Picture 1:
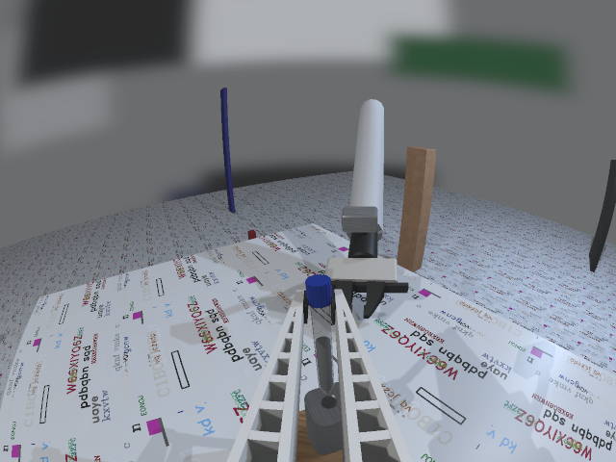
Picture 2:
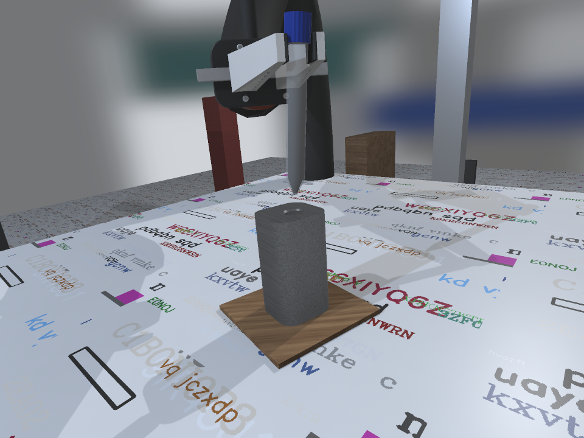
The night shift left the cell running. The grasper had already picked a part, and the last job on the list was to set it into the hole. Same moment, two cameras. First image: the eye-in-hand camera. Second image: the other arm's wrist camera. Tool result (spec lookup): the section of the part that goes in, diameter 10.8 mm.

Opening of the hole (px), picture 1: (328, 401)
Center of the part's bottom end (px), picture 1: (327, 393)
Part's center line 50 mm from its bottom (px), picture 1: (323, 343)
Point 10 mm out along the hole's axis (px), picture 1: (329, 394)
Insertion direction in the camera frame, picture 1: [0.01, 0.93, 0.38]
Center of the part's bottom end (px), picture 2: (295, 194)
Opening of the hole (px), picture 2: (293, 211)
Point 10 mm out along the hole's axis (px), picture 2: (292, 195)
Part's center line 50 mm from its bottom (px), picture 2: (296, 106)
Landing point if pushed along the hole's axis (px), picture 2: (296, 211)
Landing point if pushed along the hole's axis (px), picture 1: (326, 400)

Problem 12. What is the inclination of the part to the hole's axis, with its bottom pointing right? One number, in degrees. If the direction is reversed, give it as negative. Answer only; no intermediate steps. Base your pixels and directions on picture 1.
4

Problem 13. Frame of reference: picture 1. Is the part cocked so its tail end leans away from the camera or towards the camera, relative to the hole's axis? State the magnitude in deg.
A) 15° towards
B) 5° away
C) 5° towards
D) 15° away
B

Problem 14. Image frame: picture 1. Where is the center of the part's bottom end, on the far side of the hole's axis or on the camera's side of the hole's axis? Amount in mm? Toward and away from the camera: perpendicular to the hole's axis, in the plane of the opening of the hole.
Far side, 0.7 mm

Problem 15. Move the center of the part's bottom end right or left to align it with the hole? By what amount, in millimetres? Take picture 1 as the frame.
Right, 1.5 mm

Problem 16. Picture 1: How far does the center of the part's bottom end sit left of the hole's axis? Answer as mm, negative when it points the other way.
1.5

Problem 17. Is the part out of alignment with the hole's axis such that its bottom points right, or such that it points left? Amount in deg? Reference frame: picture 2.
Left, 5°

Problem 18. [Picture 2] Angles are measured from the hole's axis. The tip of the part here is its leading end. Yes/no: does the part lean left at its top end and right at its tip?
no
